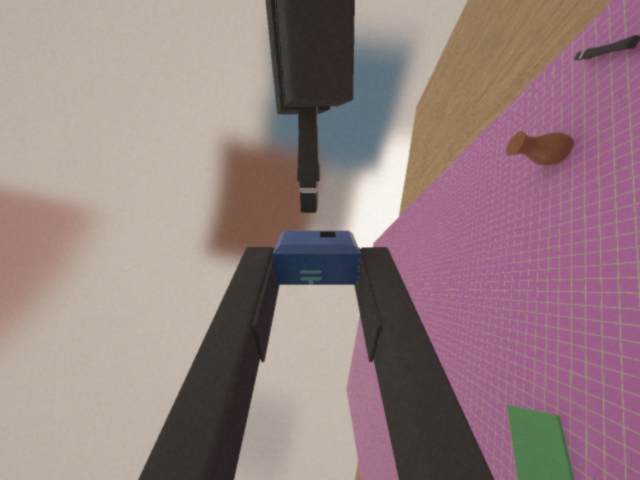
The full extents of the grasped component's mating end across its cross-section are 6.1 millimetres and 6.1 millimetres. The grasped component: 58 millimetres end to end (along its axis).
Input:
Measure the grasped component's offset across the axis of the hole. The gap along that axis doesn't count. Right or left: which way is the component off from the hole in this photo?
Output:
It's off to the left.
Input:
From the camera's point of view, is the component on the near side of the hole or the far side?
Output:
The far side.
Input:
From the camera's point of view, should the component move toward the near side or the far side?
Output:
Toward the near side.
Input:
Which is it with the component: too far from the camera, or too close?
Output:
Too far from the camera, 2 mm.
